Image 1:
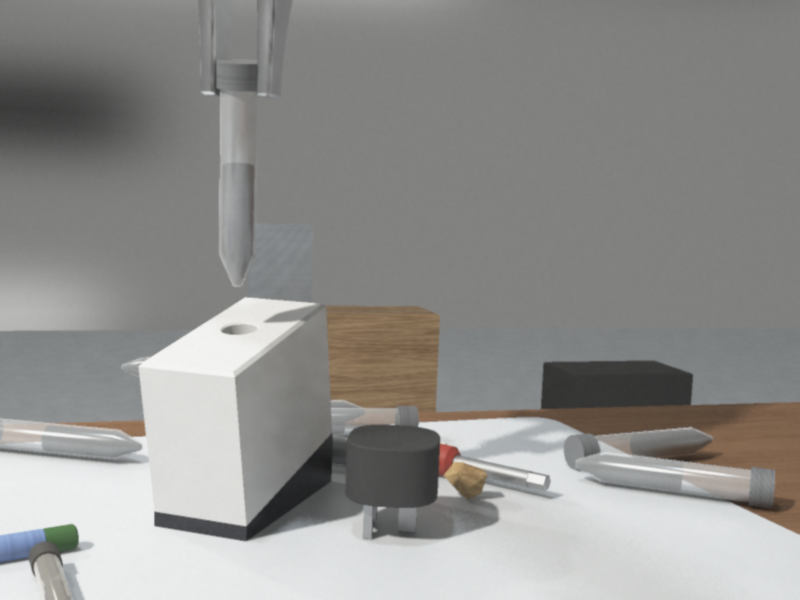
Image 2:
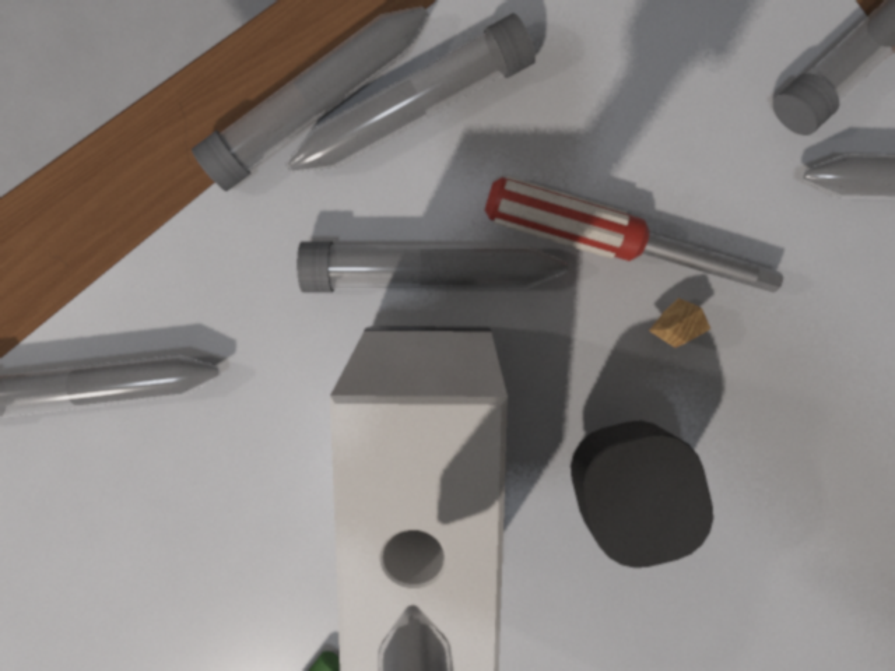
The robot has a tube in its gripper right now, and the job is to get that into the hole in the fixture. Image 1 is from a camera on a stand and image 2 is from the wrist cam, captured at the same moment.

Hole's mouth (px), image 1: (239, 328)
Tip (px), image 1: (237, 285)
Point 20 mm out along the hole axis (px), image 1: (236, 287)
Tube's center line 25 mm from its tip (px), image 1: (237, 233)
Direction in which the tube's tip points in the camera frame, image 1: [-0.06, 0.94, 0.32]
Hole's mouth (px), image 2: (413, 559)
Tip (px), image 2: (412, 612)
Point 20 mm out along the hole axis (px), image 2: (409, 606)
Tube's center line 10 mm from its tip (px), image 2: (413, 640)
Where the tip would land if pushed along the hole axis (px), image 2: (416, 561)
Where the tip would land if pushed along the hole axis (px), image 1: (240, 329)

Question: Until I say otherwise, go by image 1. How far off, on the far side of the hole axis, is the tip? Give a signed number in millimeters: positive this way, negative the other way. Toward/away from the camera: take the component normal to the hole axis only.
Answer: -1.0

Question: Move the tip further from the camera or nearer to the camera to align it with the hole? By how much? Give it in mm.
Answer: Further, 1.0 mm

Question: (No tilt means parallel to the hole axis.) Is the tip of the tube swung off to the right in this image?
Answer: No.

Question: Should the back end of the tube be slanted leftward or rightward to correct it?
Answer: It should be slanted leftward.

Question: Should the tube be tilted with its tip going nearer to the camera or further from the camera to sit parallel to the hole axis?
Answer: Nearer

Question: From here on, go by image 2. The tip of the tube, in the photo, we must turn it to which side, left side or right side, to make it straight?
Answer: right

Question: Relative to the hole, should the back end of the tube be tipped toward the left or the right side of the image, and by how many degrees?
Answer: Toward the left side, 5 degrees
